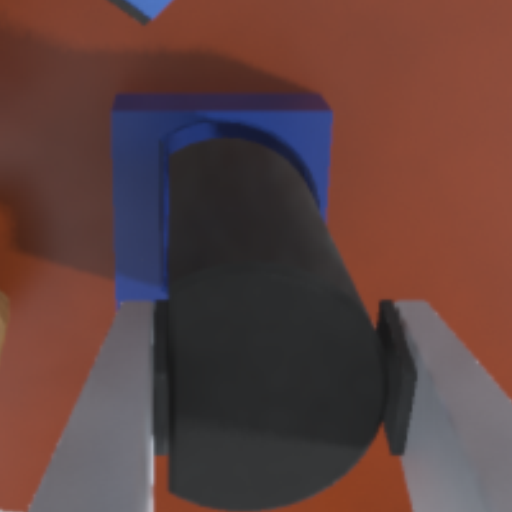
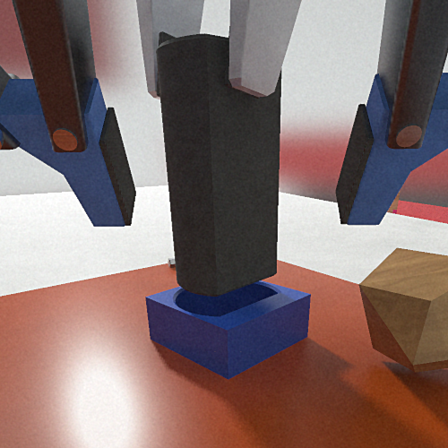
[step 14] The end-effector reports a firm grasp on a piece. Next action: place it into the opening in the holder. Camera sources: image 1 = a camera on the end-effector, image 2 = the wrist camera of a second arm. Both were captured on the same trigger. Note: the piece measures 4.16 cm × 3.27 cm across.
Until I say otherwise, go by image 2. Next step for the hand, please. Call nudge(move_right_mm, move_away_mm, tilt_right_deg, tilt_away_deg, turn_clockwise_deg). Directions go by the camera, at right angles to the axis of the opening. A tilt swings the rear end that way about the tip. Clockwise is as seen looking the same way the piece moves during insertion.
nudge(-0.1, -0.7, 1, 0, 0)
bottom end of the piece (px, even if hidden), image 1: (222, 228)
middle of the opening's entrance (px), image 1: (220, 217)
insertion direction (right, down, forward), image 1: [0.00, -0.38, 0.93]
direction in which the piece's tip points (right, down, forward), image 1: [-0.01, -0.37, 0.93]
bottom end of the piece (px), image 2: (227, 280)
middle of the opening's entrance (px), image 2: (227, 295)
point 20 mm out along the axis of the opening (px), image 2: (226, 247)
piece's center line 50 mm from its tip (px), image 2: (223, 144)
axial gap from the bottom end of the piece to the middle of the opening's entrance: 6.4 mm
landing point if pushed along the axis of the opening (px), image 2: (228, 294)
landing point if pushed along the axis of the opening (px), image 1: (221, 219)
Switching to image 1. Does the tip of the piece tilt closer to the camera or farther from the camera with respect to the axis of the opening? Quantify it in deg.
farther, 1°
